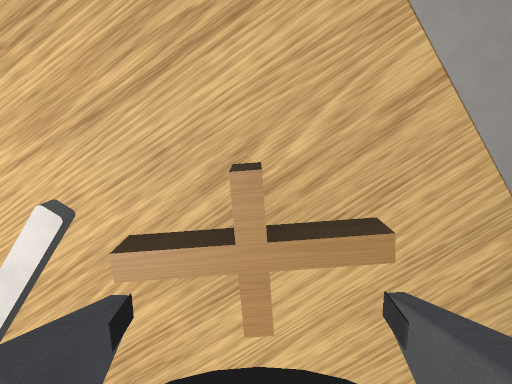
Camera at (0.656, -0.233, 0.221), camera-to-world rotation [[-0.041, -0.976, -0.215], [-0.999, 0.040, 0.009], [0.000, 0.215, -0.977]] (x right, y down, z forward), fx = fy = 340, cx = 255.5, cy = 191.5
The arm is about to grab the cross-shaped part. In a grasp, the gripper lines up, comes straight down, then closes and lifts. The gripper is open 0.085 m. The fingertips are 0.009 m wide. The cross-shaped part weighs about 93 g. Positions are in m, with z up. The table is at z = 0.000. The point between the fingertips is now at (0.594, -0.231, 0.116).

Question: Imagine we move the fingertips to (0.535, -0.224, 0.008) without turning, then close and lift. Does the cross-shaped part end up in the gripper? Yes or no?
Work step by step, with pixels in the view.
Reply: Open fingertips: (188, 299) and (312, 298)
Their height above the table: 0.008 m
Way in: clear.
The fingers overlap it by 0.024 m from their tips.
Width at the pads: 0.018 m
Once gripped, the pads press on it head-on.
Weight: about 93 g
Center of mass: (252, 248), 0.040 m horizontally from the middle of where it's gripped
The pads can hold that.
Answer: Yes
